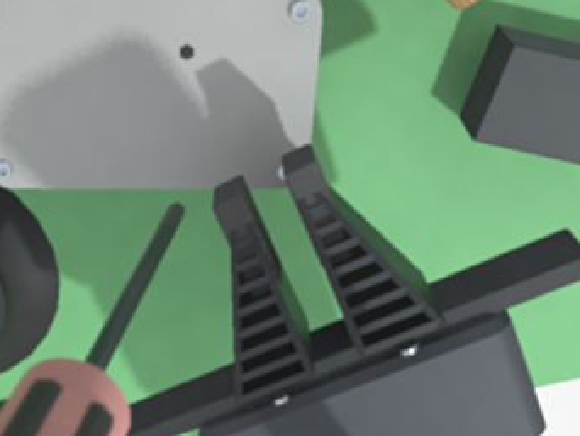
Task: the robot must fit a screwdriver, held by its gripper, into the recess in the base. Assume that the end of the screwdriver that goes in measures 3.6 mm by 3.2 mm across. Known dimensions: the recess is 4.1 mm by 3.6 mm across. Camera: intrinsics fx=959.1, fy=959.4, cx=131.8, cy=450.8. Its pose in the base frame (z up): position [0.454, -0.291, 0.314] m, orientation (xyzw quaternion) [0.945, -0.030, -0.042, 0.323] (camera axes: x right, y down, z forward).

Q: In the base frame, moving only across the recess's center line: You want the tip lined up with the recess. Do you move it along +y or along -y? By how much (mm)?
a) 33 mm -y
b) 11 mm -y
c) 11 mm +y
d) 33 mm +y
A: c

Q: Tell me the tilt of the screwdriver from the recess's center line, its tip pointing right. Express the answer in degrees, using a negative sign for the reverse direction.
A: 11

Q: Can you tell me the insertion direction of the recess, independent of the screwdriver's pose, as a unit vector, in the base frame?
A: [0.00, 0.00, -1.00]

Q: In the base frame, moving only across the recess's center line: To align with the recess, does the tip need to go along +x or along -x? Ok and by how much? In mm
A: 1 mm +x

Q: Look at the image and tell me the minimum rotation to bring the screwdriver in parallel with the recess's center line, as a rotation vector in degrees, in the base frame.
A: [1, 11, 0]

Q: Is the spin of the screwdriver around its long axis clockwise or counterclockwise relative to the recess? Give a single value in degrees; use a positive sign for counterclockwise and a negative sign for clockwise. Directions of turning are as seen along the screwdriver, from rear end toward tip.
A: -1

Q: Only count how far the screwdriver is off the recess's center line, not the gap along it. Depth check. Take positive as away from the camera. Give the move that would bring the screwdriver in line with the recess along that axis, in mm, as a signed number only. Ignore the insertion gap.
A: -12

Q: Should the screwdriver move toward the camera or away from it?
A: toward

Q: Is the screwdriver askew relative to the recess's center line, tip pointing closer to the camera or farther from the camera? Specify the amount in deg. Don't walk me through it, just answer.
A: 0°
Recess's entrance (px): (186, 52)
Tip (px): (177, 209)
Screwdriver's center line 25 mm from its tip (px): (147, 265)
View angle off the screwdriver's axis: 26°
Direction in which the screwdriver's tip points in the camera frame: [0.25, -0.60, 0.76]
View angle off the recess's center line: 15°
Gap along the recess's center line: 69 mm
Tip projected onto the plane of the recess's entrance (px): (183, 98)
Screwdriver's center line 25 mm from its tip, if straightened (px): (173, 267)
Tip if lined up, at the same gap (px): (181, 153)
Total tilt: 11°
